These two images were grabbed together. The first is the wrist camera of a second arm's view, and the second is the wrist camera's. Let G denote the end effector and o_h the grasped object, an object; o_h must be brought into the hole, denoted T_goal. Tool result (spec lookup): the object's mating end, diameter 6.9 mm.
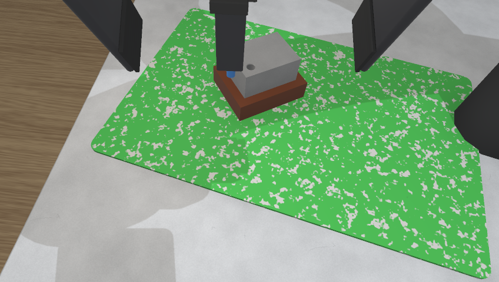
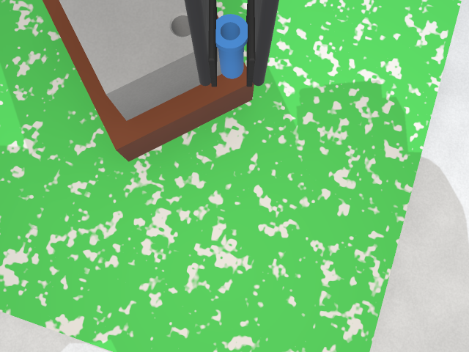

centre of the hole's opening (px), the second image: [182, 24]

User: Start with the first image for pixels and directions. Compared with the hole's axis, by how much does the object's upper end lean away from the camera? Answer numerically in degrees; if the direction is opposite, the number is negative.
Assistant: 1.3
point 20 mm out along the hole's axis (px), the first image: [252, 47]
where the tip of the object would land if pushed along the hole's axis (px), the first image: [230, 79]

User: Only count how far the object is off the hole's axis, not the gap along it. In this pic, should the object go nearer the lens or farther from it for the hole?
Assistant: Farther

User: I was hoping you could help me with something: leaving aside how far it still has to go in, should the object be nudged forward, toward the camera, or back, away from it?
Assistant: back

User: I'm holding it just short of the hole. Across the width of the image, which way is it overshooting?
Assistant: To the left.

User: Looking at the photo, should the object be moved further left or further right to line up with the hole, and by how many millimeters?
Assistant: Further right, 16 mm
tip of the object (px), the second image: [232, 67]
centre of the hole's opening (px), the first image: [250, 66]
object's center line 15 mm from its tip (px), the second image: [230, 42]
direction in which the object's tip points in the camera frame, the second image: [0.02, 0.18, 0.98]
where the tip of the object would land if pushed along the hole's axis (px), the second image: [232, 74]
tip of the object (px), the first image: [230, 74]

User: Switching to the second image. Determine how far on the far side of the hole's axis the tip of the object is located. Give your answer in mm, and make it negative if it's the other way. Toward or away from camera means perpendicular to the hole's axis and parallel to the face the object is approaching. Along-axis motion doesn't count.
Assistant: -19

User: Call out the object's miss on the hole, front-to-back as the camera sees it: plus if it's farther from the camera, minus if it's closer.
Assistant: -19 mm
